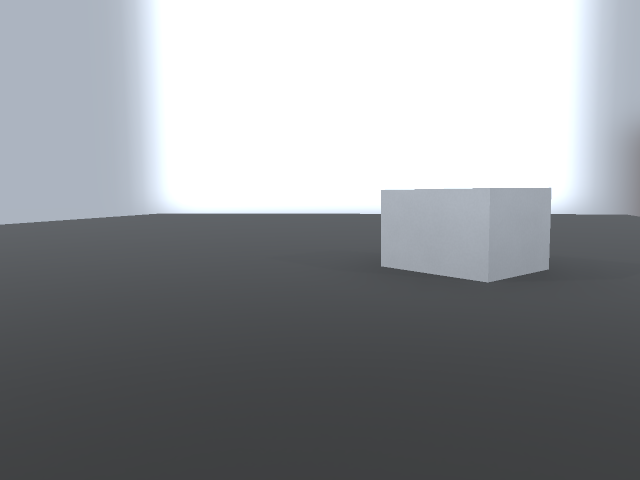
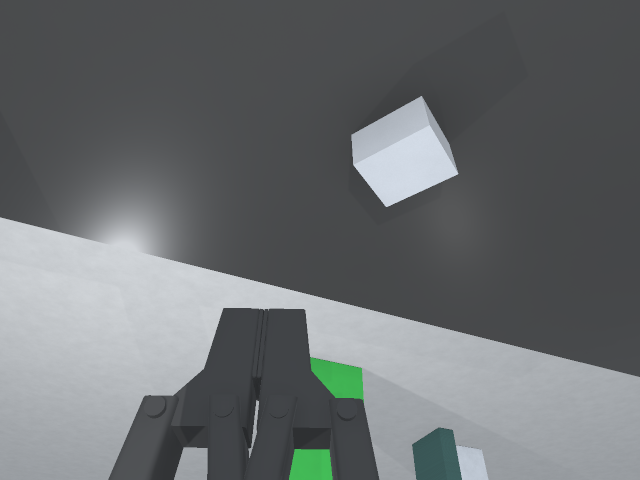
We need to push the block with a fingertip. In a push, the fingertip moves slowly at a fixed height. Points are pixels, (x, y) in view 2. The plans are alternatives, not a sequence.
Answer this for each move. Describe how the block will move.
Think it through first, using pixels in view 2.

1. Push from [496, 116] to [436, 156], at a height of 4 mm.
Center of mass: [403, 153]
Looking along the push, its line passes 25 mm left of the center of mass.
Pushing on the left turns it clockwise.
Answer: It slides, and turns clockwise by about 40° (seen from above).

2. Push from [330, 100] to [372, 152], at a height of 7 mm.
Center of mass: [403, 153]
Looking along the push, its line passes 19 mm right of the center of mass.
Pushing on the right turns it counterclockwise.
Answer: It slides, and turns counterclockwise by about 25° (seen from above).

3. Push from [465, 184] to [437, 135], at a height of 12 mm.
Center of mass: [403, 153]
Looking along the push, its line passes 23 mm right of the center of mass.
Pushing on the right turns it counterclockwise.
Answer: It slides, and turns counterclockwise by about 40° (seen from above).
